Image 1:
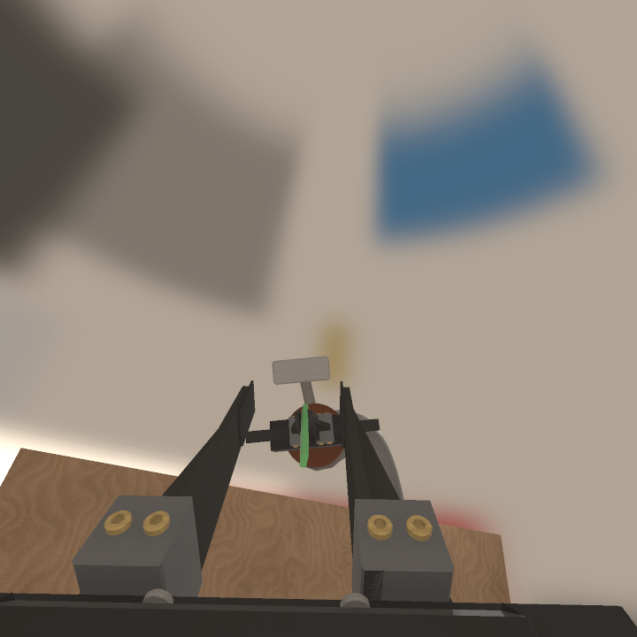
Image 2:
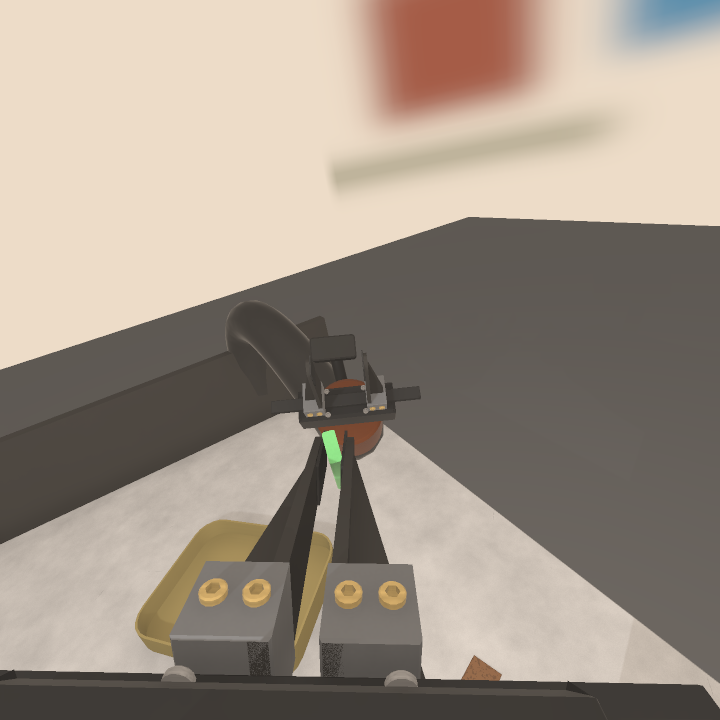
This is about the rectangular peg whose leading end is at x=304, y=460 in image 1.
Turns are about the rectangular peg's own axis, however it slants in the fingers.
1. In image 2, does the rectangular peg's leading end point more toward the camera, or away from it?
Away
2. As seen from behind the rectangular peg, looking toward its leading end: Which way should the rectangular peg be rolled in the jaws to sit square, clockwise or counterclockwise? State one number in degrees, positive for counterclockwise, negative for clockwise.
-18
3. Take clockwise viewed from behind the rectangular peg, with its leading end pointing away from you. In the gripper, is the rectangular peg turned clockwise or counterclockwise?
Counterclockwise
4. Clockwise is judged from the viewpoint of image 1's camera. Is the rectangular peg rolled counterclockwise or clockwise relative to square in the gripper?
Clockwise
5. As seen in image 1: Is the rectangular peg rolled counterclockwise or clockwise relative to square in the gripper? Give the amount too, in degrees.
Clockwise, 18°
